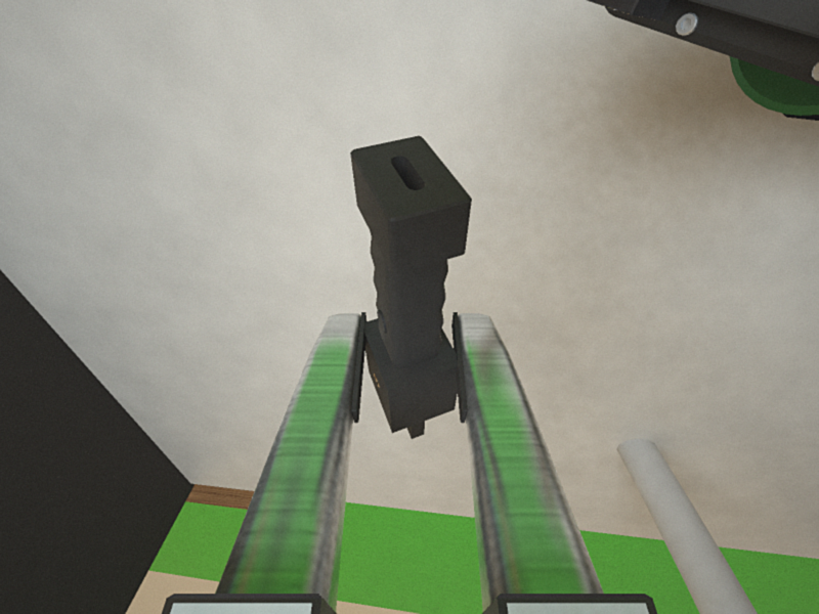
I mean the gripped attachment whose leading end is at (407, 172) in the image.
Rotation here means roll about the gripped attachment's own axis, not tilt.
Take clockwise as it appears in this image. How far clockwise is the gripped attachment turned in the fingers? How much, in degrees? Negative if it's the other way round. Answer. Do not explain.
-21

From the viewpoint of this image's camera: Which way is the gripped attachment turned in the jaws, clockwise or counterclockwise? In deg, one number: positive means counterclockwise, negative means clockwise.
21

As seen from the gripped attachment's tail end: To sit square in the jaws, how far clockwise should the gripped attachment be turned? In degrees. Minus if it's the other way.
-21

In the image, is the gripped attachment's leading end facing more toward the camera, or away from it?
Toward

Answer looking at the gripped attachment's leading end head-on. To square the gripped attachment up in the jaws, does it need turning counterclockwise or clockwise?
Clockwise
